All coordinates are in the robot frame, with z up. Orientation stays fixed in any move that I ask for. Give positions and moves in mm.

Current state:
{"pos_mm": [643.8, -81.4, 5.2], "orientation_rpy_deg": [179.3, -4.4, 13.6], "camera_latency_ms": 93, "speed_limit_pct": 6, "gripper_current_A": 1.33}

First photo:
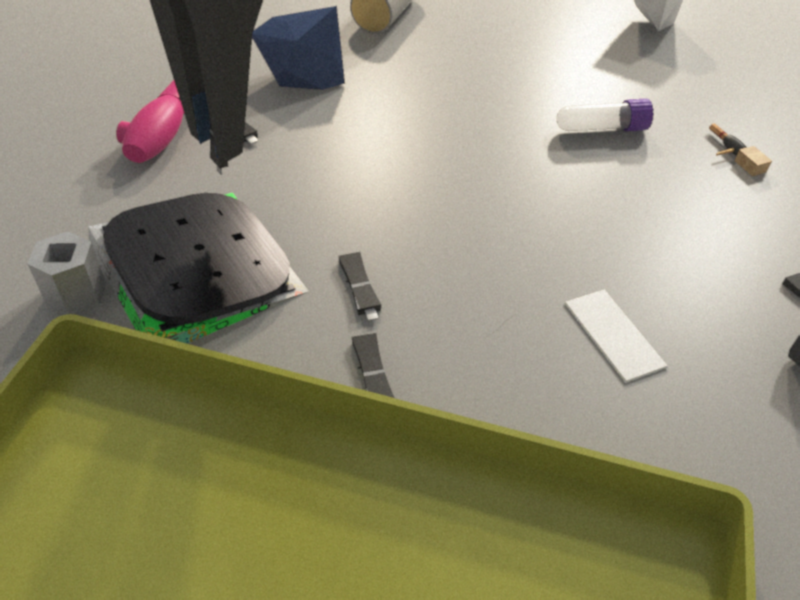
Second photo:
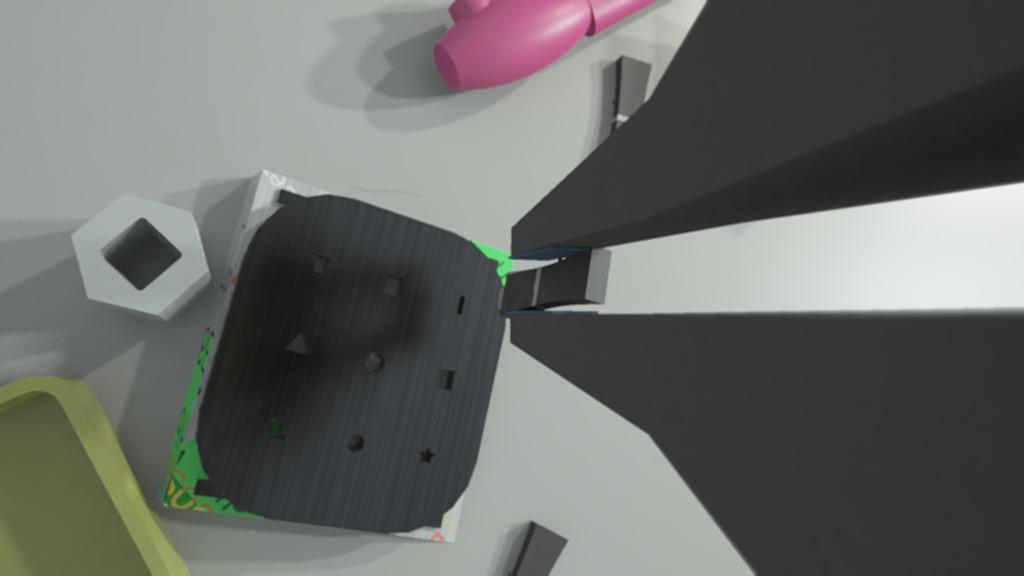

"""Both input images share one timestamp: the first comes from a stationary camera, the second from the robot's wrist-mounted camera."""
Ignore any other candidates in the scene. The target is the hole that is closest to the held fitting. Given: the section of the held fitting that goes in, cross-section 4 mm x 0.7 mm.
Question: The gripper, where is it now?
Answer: [643.8, -81.4, 5.2]
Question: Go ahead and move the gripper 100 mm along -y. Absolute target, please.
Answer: [643.8, -181.4, 5.2]
